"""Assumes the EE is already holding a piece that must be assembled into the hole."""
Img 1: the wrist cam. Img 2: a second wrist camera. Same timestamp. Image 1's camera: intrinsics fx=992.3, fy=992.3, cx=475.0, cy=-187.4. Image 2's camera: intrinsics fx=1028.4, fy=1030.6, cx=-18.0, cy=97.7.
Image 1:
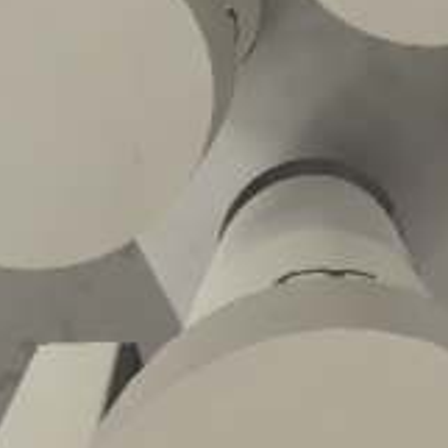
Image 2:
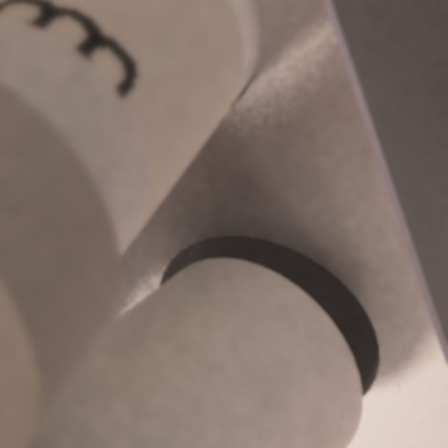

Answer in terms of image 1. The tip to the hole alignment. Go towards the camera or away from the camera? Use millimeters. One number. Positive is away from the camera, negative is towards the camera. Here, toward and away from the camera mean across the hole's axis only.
-1

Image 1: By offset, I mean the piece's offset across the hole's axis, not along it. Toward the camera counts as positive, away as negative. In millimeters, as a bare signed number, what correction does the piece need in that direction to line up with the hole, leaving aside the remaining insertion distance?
1

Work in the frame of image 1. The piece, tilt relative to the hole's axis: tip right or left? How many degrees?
left, 3°

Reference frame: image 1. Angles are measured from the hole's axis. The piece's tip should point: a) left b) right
b

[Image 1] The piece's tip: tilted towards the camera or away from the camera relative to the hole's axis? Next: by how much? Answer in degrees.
away, 13°

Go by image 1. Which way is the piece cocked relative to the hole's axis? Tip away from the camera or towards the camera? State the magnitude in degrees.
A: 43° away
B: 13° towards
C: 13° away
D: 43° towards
C
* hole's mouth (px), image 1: (311, 251)
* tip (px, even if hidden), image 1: (309, 272)
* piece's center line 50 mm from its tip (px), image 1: (314, 430)
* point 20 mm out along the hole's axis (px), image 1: (292, 335)
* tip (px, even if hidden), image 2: (258, 357)
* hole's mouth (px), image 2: (263, 329)
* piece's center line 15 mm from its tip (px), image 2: (171, 438)
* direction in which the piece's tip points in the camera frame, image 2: [0.69, -0.31, 0.66]
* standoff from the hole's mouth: 4 mm
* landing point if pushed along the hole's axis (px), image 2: (271, 332)
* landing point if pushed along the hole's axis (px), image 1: (312, 258)
